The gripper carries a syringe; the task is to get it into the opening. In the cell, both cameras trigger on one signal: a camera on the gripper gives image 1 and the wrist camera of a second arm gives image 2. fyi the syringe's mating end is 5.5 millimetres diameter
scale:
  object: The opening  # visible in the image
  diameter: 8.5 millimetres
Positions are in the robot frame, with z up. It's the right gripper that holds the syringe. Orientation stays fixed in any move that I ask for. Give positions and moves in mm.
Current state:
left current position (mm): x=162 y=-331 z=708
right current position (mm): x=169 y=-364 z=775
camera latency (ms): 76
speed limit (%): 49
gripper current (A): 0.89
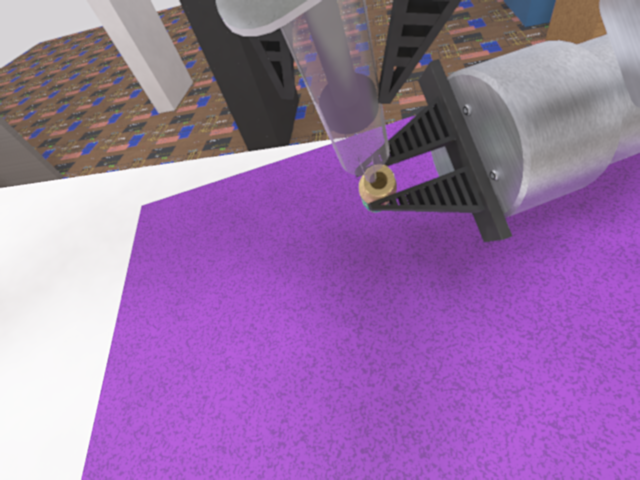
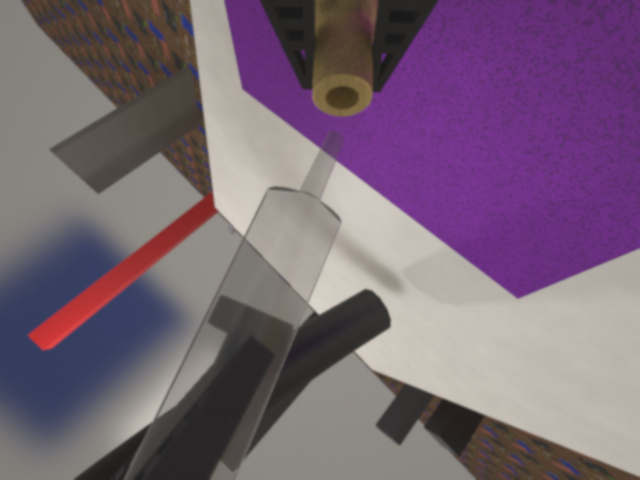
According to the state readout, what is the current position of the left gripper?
x=162 y=-331 z=708
